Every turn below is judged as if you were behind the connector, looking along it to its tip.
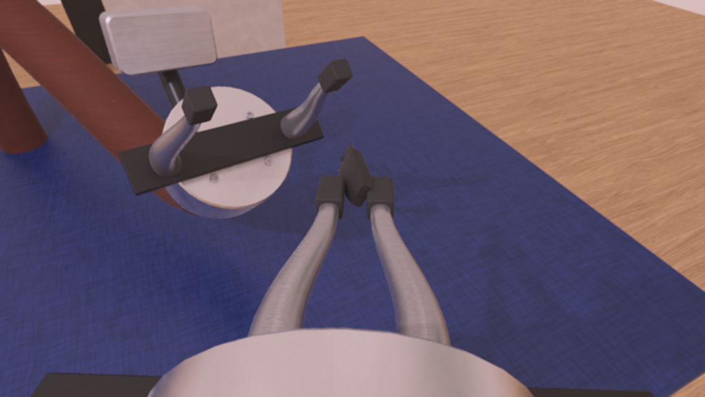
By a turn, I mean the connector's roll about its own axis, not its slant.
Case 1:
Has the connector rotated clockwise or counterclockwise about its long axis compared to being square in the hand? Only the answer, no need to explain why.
Clockwise
